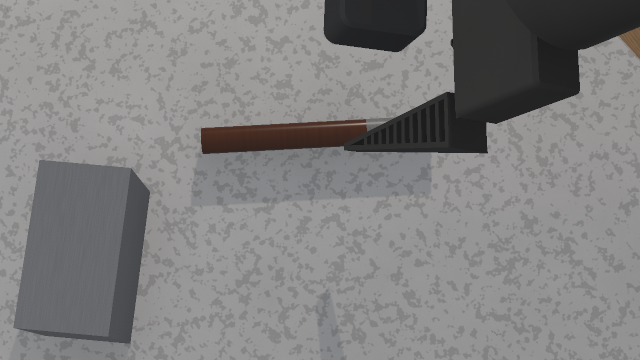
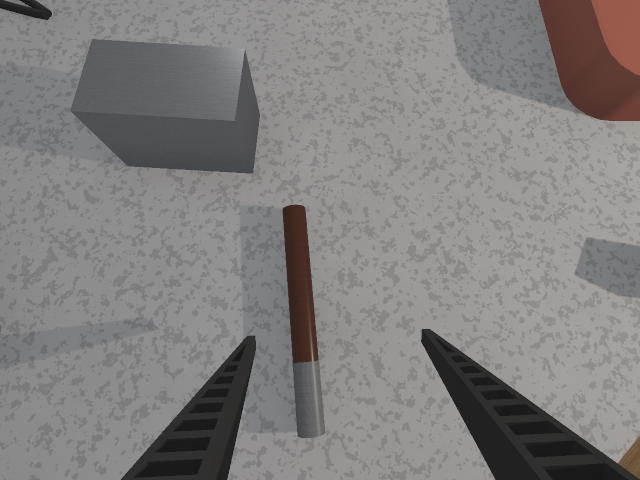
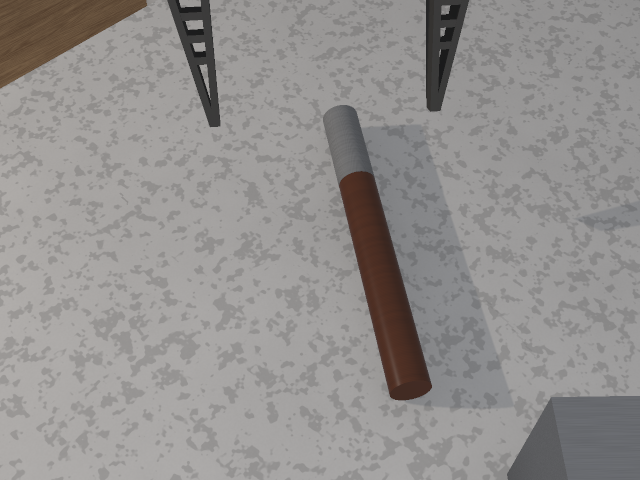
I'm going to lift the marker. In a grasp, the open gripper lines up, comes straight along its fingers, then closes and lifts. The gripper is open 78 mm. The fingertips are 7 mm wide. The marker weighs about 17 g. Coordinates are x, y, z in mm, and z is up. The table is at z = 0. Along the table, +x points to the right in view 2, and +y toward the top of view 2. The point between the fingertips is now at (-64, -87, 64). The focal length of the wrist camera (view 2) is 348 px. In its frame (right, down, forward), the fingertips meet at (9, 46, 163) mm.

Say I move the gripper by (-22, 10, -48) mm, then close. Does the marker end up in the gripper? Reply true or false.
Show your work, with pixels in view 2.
Open fingertips: (232, 324) and (360, 319)
Their height above the table: 16 mm
Way in: clear.
The fingers overlap it by 2 mm from their tips.
They meet a corner or a slope.
That's too steep for friction to hold.
Answer: false

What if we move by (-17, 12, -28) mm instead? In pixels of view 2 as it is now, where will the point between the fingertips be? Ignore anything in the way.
(304, 316)

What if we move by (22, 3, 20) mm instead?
(396, 330)

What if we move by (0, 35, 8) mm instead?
(339, 262)

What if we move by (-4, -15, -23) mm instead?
(329, 369)

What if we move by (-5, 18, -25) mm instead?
(325, 306)

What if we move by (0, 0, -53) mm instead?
(332, 339)

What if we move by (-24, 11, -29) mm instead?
(291, 317)
